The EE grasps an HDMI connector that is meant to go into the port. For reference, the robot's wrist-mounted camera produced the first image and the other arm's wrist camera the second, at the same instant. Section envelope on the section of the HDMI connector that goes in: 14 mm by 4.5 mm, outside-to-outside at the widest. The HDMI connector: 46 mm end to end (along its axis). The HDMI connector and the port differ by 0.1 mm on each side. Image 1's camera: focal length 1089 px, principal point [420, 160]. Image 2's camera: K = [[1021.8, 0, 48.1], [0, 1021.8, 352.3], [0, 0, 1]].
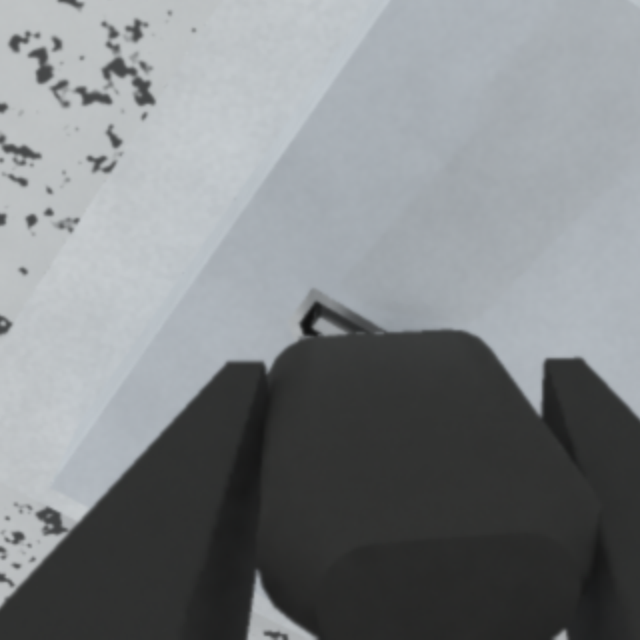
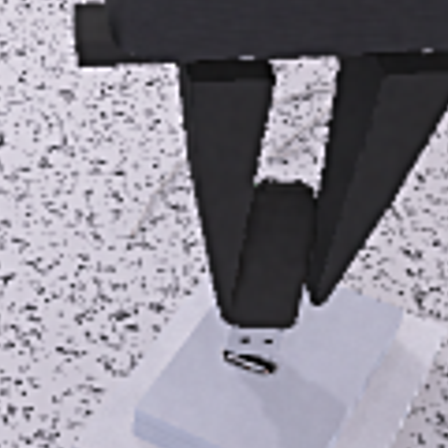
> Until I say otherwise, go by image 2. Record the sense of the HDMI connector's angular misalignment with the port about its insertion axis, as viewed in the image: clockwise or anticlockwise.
anticlockwise
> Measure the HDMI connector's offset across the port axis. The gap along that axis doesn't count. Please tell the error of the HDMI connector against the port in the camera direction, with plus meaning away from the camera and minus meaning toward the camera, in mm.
+1.6 mm
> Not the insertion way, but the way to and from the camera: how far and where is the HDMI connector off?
1.6 mm too far from the camera
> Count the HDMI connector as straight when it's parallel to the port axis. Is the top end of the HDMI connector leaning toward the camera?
No
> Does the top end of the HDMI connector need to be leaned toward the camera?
Yes
